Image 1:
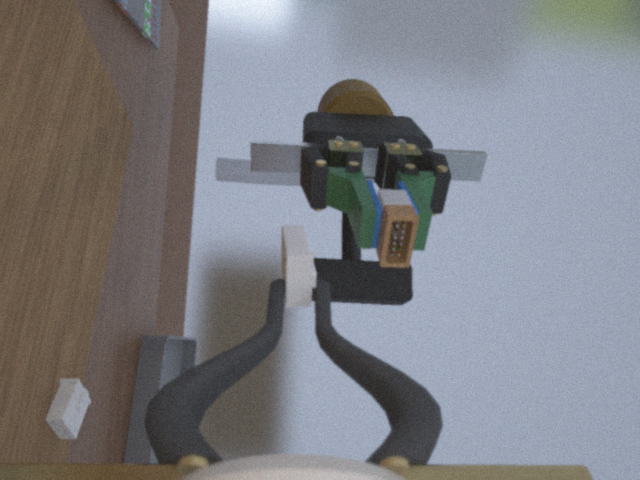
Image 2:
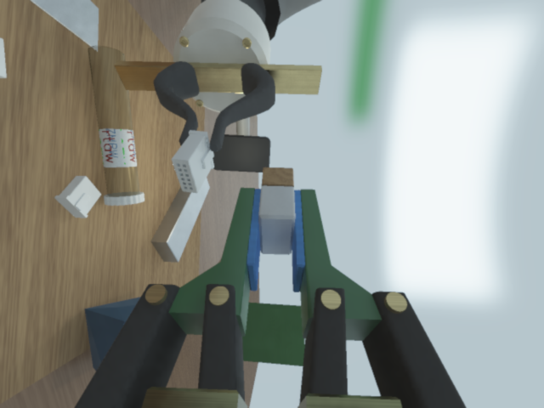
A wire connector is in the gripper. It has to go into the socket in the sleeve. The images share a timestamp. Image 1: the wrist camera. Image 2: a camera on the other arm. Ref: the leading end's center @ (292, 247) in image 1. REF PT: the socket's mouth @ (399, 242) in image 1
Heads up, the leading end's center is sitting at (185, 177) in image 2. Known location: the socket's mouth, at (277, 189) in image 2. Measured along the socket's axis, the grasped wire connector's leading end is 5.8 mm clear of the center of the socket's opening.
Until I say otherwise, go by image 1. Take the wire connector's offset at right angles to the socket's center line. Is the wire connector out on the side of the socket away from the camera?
No

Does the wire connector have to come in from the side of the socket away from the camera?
No

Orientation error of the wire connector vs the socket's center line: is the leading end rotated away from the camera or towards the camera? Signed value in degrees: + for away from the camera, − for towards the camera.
-1.6
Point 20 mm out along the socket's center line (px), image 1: (410, 274)

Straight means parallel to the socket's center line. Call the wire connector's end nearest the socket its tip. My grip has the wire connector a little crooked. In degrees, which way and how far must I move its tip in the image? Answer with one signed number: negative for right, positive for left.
-8.2°
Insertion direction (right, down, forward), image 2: [-0.03, 0.73, -0.68]

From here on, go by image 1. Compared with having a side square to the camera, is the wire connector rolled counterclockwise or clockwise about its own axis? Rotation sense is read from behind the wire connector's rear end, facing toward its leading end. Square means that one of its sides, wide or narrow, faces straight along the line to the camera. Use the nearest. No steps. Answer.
Clockwise
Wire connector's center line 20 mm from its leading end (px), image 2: (202, 150)
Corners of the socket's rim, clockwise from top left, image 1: (392, 220), (413, 220), (405, 263), (384, 263)
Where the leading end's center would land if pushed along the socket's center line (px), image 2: (181, 186)
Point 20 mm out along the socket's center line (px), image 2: (278, 158)
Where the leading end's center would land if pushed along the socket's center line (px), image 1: (292, 238)
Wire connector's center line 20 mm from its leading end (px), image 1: (299, 281)

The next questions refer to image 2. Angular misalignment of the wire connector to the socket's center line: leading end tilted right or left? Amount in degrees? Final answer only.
Left, 8.1 degrees

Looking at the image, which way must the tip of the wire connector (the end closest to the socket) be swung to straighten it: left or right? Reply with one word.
right
